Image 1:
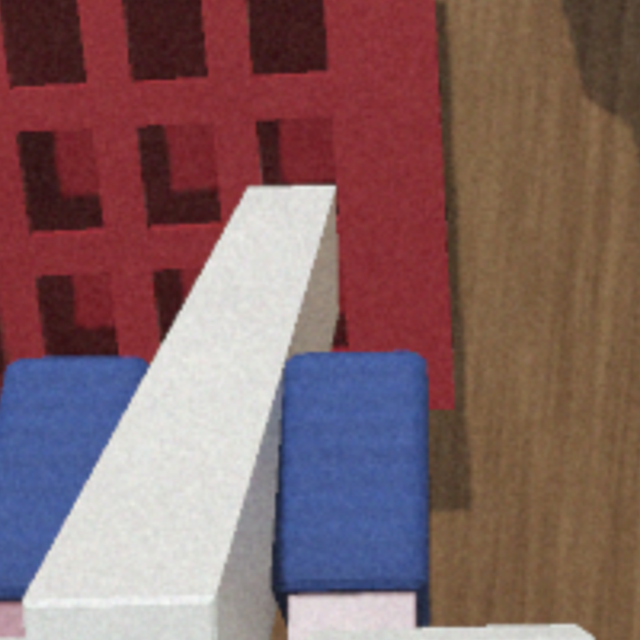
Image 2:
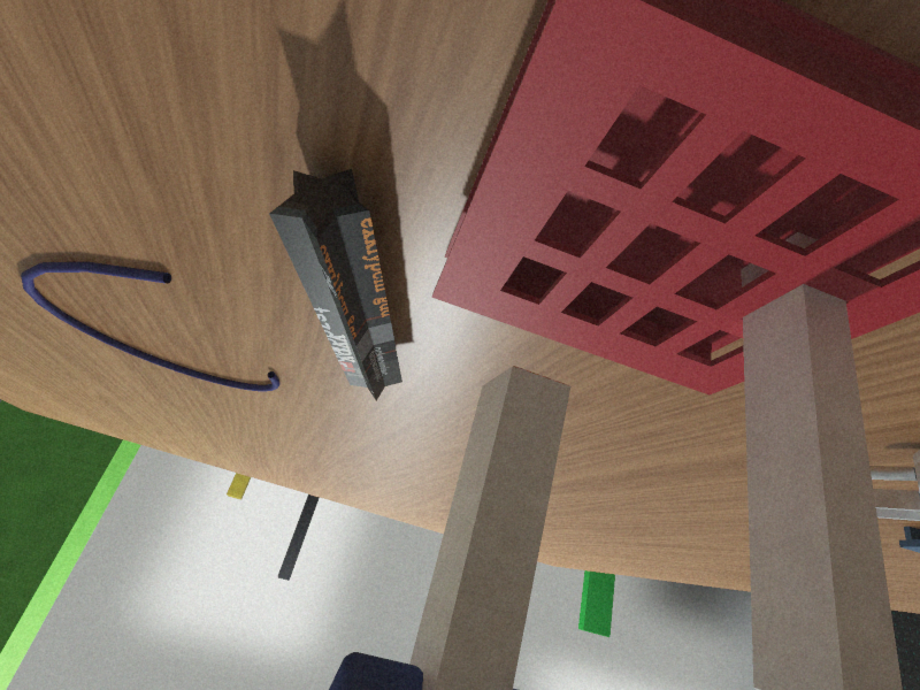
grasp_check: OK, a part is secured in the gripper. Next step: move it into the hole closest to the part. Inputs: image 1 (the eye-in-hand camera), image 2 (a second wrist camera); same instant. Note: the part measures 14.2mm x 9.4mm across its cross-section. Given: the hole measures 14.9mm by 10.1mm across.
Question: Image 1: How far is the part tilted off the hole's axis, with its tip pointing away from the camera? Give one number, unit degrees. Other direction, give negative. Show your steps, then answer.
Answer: Tip at [294, 248]
50 mm back along its center line: [219, 462]
If it were straight, that would be at [224, 526]
The difference has a component of 59.2 px towards the camera
At about 12.36 px/mm, that's 59.2 / 12.36 = 4.8 mm
Its rear end leans asin(4.8 / 50) = 6° that way, so its tip points away from the camera
=> 6

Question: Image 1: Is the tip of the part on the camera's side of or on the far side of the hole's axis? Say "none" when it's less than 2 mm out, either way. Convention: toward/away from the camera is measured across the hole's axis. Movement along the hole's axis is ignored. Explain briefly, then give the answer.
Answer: Image 1: tip at [294, 248], hole at [297, 171]
Image 2: tip at [523, 384], hole at [574, 227]
Let g be the gap along the axis, d the offset away from image 1's camera, and s the offset to the right in image 1
s ≈ 2.0 mm
In image 1 it looks 8.2 mm out along the axis: 0.35 g + 0.94 d - 0.01 s = 8.2
In image 2 it looks 24.9 mm out along the axis: 0.74 g - 0.52 d - 0.42 s = 24.9
Solving: g = 32.4 mm, d = -3.3 mm
=> camera's side

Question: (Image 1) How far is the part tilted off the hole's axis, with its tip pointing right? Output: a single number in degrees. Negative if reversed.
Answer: 2

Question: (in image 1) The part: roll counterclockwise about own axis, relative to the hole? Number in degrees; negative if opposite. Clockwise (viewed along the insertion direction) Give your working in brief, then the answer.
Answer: Across its tip, its midline runs from [250, 249] to [337, 248]
Matched to the hole, that would run from [251, 251] to [337, 246]
So it's rolled about 2° clockwise
=> -2
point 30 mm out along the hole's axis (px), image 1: [271, 263]
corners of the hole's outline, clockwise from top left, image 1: [255, 120], [331, 116], [339, 221], [264, 225]
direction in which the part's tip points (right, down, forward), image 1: [-0.03, -0.14, 0.99]
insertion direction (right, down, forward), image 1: [-0.04, -0.24, 0.97]
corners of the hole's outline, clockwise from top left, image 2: [568, 190], [621, 211], [580, 258], [533, 240]
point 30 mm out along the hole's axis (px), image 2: [549, 371]
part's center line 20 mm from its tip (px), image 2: [494, 513]
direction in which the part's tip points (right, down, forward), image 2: [0.26, -0.90, 0.34]
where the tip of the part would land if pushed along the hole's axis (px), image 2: [553, 230]
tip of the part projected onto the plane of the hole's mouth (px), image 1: [318, 151]
